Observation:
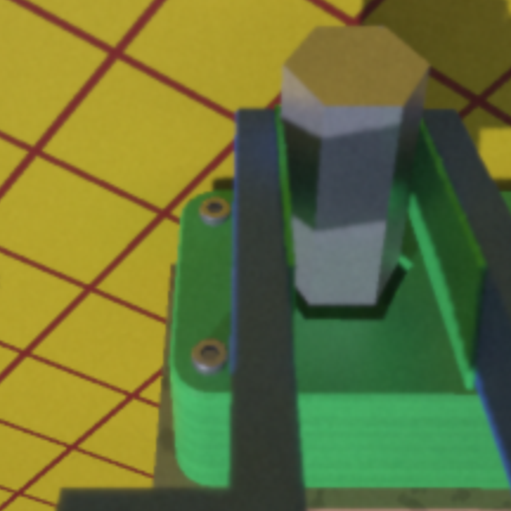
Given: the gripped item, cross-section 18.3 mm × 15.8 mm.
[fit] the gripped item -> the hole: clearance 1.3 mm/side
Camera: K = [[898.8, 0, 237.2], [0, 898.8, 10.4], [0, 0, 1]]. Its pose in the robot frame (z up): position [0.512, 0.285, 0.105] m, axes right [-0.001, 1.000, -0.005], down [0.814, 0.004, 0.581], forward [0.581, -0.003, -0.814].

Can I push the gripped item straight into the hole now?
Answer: Yes. It's lined up and straight, so push it straight in.
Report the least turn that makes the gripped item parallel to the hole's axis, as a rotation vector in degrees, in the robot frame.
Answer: [0, 0, 0]
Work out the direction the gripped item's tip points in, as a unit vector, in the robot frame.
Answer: [1.00, 0.00, 0.00]
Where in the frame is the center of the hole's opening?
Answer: (338, 265)
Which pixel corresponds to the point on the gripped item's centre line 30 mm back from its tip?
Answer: (352, 106)
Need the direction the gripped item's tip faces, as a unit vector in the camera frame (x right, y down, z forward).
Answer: [0.00, 0.82, 0.58]
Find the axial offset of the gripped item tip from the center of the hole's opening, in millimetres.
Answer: 1 mm
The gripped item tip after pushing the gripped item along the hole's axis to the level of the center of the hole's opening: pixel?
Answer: (336, 264)
